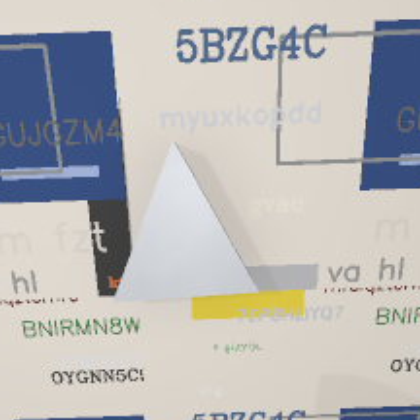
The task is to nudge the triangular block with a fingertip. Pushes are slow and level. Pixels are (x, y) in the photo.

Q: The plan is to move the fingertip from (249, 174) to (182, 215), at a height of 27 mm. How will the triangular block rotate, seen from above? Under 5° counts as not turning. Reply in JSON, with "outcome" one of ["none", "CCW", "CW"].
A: {"outcome": "CCW"}

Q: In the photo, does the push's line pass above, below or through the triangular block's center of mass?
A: Above it

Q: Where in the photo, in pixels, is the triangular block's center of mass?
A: (182, 242)

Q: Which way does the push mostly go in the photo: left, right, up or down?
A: left
